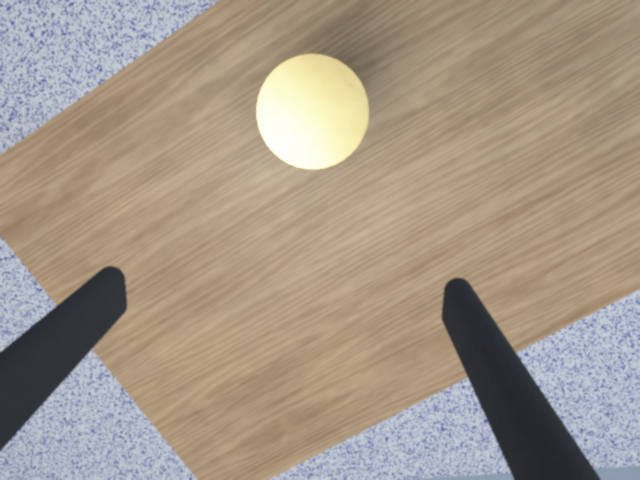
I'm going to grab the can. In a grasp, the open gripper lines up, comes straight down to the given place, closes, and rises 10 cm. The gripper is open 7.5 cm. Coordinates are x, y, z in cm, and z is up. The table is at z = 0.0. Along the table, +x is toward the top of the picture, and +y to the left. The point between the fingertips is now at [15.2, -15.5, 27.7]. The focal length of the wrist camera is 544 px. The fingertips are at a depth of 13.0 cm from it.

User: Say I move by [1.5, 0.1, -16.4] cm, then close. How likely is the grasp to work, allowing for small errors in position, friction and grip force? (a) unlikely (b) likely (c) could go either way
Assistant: c
